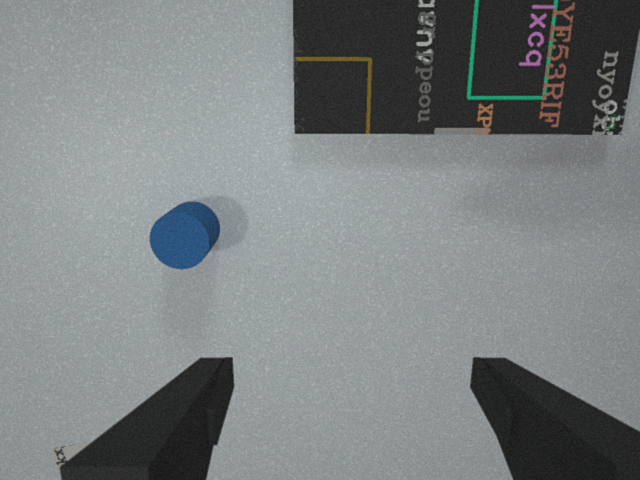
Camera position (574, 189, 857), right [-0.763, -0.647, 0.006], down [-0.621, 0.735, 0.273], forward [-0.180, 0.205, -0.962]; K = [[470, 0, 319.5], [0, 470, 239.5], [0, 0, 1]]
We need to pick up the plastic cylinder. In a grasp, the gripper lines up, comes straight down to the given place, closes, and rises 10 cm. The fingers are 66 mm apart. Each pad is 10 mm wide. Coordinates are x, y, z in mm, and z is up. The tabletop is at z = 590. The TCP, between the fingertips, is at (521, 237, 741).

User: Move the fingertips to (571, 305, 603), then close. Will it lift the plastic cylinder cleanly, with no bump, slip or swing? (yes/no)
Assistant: no

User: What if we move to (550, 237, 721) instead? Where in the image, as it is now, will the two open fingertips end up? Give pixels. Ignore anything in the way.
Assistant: (169, 282) and (383, 282)

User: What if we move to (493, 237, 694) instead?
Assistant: (312, 347) and (483, 347)

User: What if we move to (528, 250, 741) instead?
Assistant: (186, 388) and (420, 388)

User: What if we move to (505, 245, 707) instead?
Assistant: (271, 359) and (455, 359)
